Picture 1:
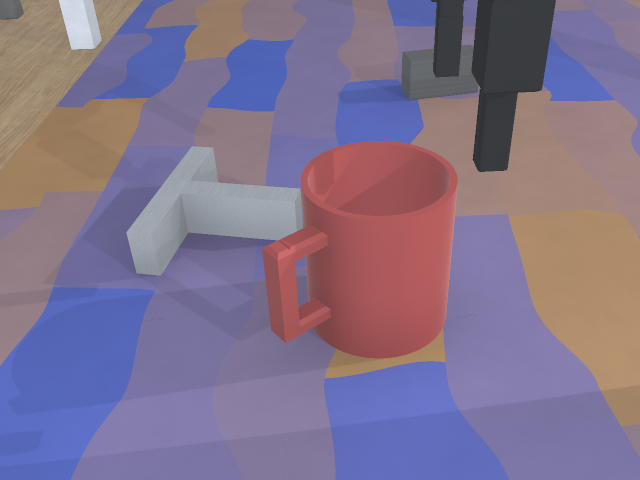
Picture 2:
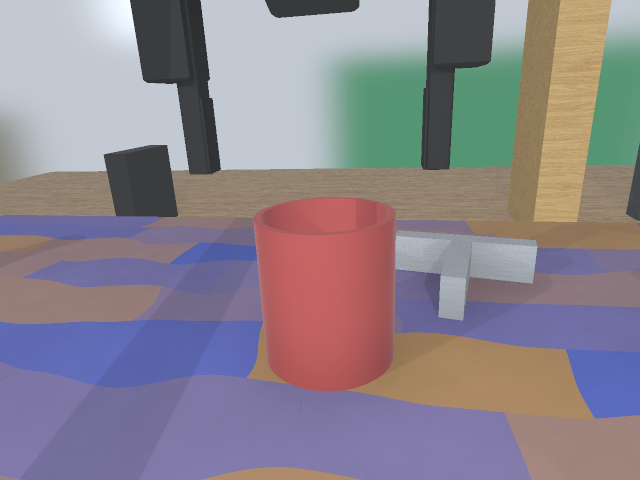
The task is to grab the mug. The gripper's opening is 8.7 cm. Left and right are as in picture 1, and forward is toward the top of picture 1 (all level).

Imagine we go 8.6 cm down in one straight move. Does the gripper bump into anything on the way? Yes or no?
No
